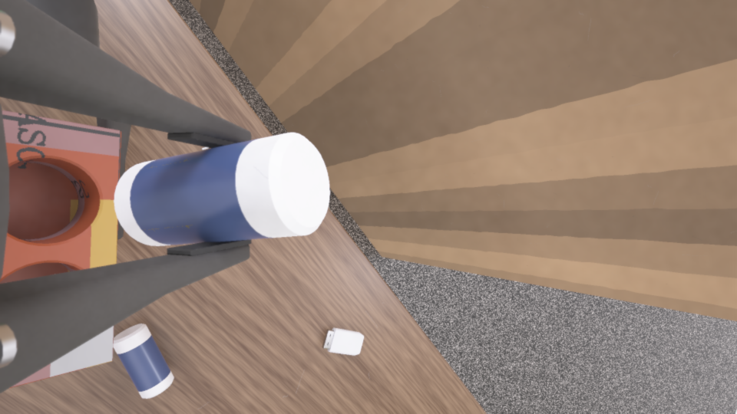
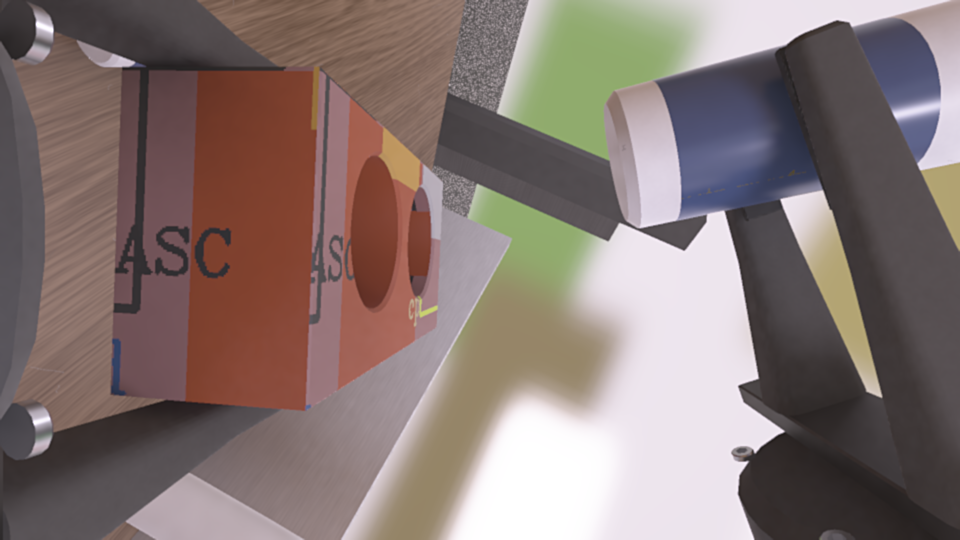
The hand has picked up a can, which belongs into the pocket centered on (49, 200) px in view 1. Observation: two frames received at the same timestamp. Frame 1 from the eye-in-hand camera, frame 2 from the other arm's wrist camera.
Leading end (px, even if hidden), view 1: [153, 204]
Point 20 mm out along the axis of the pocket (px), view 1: [65, 200]
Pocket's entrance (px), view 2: [380, 233]
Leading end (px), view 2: [615, 163]
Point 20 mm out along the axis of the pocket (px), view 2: [472, 236]
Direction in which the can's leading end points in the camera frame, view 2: [-0.96, 0.19, 0.21]
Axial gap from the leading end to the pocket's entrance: 49 mm
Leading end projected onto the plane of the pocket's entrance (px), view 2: [384, 158]
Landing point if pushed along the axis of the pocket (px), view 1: [100, 204]

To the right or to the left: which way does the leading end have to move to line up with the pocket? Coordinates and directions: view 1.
Left

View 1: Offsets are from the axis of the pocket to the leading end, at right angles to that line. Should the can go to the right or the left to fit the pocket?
It should go to the left.

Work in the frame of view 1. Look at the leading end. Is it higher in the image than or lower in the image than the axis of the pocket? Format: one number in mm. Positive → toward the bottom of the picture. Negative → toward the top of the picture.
1

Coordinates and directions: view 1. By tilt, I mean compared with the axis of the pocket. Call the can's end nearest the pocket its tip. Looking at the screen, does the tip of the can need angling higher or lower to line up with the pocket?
Higher

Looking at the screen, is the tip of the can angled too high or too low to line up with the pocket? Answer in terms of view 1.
Too low

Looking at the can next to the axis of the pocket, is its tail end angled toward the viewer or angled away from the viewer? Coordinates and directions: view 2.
Toward

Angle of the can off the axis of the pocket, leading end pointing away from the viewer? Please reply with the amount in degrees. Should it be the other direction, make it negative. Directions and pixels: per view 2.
4
